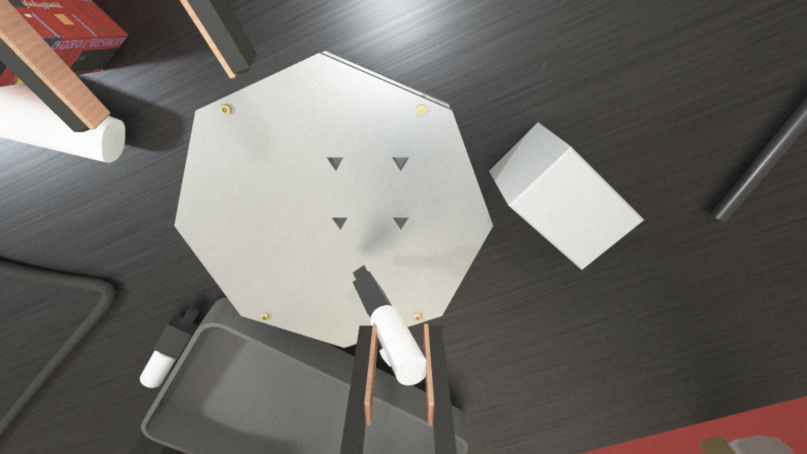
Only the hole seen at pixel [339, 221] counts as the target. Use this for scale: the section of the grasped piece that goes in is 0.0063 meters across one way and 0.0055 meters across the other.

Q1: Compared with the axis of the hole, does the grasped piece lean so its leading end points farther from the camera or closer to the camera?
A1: farther

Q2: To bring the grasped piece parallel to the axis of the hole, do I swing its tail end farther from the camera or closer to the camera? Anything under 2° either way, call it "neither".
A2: farther

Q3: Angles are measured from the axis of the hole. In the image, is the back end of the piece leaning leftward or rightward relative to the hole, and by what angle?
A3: Rightward, 20°

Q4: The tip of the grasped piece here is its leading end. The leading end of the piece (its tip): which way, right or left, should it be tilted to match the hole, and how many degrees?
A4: Right, 20°

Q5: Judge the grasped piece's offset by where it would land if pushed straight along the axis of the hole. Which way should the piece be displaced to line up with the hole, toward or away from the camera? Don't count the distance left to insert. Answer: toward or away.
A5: toward

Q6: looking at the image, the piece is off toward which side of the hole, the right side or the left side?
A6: the right side

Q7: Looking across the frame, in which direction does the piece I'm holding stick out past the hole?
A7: To the right.

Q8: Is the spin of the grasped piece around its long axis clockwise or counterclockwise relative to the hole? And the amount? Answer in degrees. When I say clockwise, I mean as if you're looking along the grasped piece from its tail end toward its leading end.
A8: 27° counterclockwise
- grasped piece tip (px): (360,271)
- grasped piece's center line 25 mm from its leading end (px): (376,302)
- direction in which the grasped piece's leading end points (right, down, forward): [-0.36, -0.41, 0.84]
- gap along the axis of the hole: 9.5 mm
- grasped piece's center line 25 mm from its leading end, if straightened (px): (353,305)
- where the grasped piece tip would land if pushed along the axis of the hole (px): (362,260)
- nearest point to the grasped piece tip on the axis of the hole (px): (336,231)
